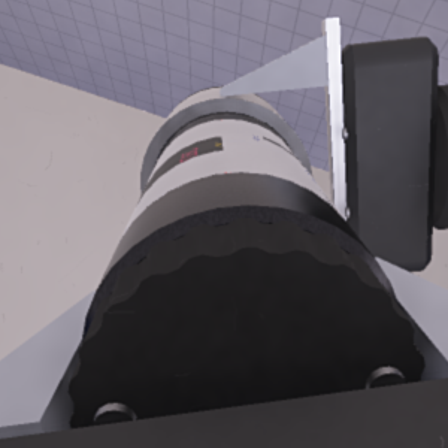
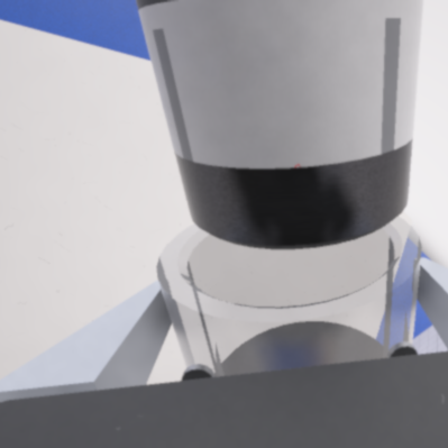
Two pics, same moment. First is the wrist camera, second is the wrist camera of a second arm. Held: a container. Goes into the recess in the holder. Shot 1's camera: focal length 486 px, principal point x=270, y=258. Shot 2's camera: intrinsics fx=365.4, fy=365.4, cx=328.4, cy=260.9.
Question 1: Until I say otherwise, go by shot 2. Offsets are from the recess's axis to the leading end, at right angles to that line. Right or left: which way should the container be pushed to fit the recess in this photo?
It should be pushed to the left.
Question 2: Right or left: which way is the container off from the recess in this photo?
It's off to the right.
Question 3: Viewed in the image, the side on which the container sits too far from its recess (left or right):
Right
